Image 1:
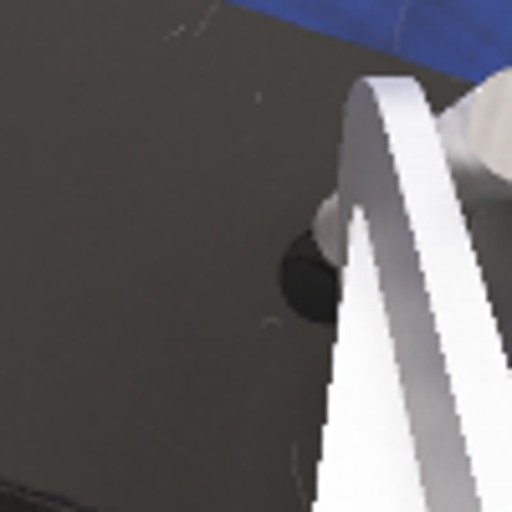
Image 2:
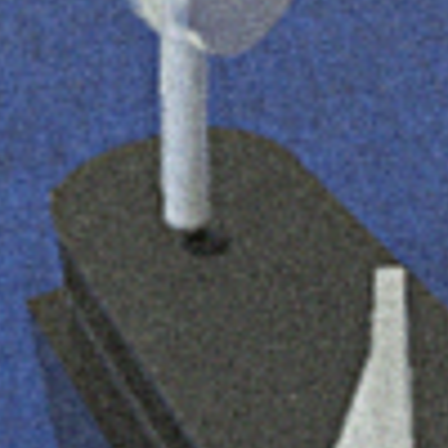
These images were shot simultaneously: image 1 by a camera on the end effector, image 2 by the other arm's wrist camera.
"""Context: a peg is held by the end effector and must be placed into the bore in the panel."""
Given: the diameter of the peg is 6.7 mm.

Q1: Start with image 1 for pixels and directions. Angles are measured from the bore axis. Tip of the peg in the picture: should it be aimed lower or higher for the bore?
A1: lower

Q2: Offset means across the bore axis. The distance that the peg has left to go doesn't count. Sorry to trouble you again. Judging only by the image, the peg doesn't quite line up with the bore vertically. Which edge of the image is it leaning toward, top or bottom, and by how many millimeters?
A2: Top, 2.9 mm

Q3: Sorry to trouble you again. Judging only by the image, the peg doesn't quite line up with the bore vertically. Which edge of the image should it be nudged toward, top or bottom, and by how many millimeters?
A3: Bottom, 2.9 mm

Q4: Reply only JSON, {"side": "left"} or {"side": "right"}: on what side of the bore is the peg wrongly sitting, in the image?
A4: {"side": "right"}

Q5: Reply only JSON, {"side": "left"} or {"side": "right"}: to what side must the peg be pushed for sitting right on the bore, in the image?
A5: {"side": "left"}

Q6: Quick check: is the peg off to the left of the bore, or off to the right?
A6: It's off to the right.
